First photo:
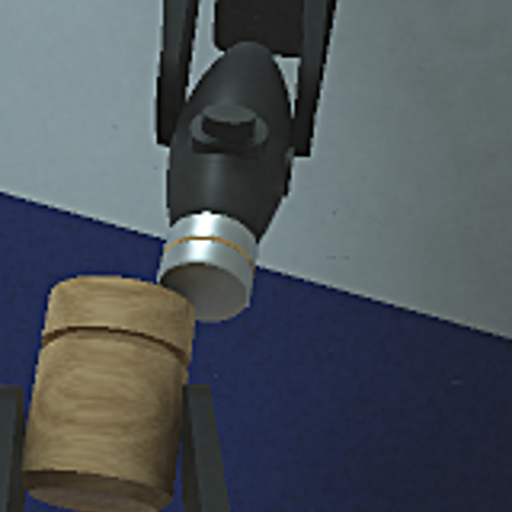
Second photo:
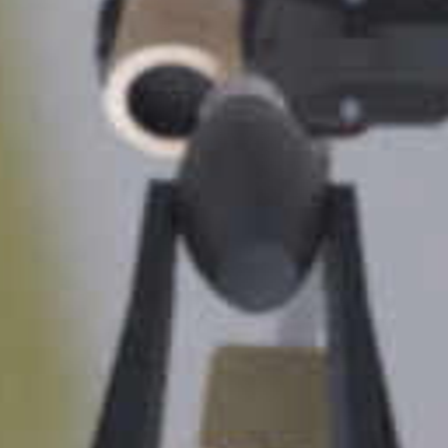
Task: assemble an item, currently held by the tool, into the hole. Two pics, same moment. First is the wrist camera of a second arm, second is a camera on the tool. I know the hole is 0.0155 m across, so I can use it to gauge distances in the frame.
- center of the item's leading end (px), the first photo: (202, 293)
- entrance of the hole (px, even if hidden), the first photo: (122, 306)
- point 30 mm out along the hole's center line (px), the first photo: (150, 125)
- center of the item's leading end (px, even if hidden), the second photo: (244, 117)
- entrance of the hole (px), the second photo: (173, 103)
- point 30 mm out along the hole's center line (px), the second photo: (156, 234)
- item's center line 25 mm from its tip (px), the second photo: (249, 179)
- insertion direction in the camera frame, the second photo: [0.01, -0.58, 0.82]
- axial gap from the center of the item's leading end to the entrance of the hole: 0.31 cm
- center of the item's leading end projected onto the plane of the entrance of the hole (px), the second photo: (244, 105)
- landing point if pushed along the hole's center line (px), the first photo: (199, 313)

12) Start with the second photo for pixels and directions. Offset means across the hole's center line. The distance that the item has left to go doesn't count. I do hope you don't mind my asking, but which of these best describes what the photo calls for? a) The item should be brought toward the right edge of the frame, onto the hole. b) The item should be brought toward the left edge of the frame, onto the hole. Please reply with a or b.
b

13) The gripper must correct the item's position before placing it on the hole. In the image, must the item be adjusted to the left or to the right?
To the left

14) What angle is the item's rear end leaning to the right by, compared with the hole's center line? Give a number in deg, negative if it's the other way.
1

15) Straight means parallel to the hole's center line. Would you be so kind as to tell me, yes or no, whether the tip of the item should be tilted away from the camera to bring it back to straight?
No

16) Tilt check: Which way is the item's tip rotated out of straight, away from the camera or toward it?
The tip is rotated 18° away from the camera.

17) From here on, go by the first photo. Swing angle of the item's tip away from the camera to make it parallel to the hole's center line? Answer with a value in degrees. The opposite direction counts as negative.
17

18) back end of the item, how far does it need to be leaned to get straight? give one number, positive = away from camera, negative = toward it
-17°
